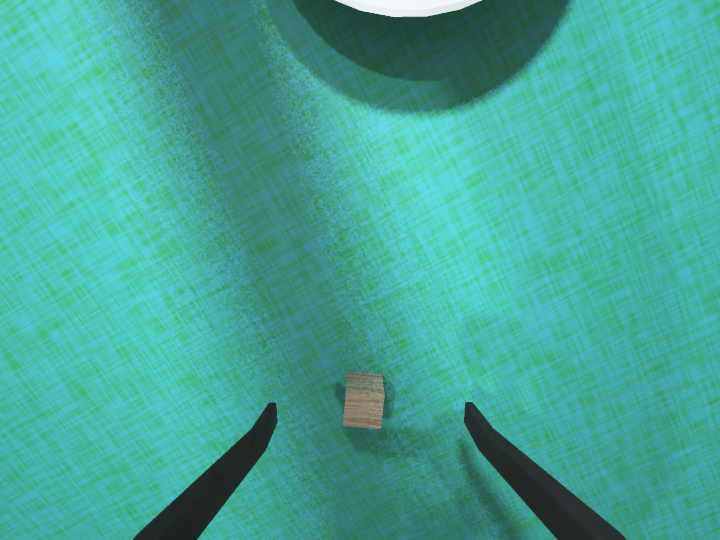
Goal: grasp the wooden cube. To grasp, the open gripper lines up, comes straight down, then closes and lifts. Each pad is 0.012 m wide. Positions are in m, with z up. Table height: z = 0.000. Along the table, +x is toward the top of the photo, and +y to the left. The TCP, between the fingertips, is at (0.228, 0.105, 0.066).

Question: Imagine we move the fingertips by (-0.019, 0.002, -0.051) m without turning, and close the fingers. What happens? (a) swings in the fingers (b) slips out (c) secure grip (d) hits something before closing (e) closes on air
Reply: c

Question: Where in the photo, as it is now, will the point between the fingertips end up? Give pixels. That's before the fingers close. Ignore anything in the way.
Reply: (364, 389)

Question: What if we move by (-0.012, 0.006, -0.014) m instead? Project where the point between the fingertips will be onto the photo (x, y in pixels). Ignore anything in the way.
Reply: (357, 416)

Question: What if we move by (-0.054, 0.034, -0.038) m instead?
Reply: (314, 452)
